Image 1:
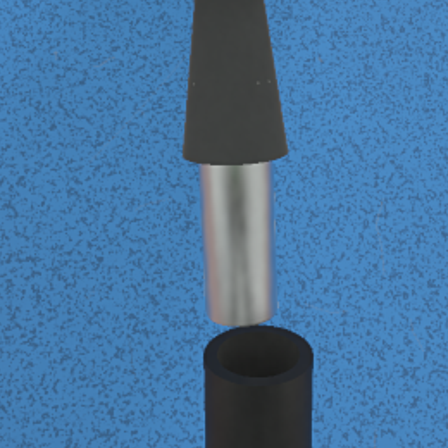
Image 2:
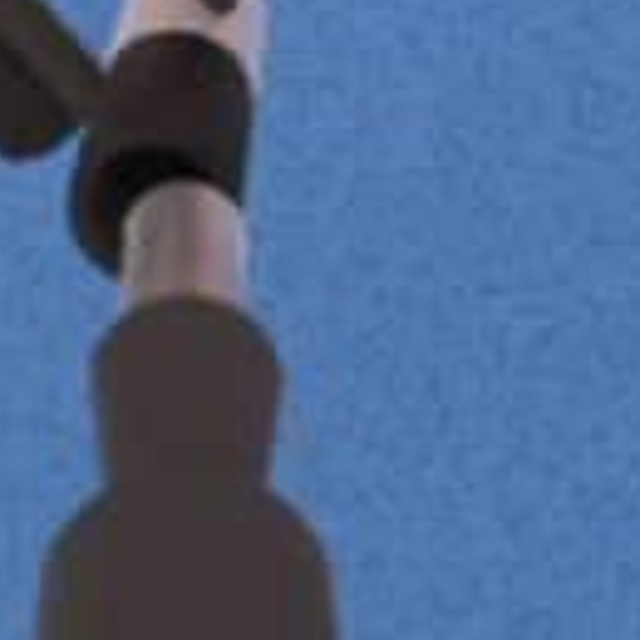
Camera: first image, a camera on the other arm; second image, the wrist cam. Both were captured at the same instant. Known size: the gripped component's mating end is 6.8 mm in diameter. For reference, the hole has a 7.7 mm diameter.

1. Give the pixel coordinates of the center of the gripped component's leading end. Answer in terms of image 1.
[241, 311]
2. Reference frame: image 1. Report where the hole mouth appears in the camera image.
[258, 353]
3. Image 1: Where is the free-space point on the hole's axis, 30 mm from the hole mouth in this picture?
[258, 32]
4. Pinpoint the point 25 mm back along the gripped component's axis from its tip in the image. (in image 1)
[230, 44]
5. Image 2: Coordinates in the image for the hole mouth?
[153, 207]
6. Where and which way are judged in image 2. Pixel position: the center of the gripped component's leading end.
[184, 236]
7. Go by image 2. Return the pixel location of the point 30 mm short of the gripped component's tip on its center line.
[185, 570]
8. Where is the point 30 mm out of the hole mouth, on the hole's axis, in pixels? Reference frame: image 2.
[90, 494]
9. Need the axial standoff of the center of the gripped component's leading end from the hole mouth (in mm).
3.5 mm
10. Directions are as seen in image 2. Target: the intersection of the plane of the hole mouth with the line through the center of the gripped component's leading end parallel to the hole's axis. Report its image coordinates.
[189, 209]
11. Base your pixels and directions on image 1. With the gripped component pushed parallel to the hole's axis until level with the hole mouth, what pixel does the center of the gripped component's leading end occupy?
[241, 345]
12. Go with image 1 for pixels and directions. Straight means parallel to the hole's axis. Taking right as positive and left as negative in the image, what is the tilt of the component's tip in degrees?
2°
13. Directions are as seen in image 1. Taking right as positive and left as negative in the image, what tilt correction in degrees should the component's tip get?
-2°
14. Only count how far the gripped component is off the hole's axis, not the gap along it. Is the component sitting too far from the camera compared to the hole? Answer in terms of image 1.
Yes
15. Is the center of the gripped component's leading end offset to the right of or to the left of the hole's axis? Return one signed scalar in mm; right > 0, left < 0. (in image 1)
-1.5
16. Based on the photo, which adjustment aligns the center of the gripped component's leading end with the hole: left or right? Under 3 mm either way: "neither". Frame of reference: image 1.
neither
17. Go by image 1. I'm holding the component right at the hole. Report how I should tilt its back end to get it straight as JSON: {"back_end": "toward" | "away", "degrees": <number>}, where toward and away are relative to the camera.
{"back_end": "toward", "degrees": 5}
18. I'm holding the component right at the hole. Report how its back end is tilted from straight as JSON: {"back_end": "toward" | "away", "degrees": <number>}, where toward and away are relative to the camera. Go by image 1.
{"back_end": "away", "degrees": 5}
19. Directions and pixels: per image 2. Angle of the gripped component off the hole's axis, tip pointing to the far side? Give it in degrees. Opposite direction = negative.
-1
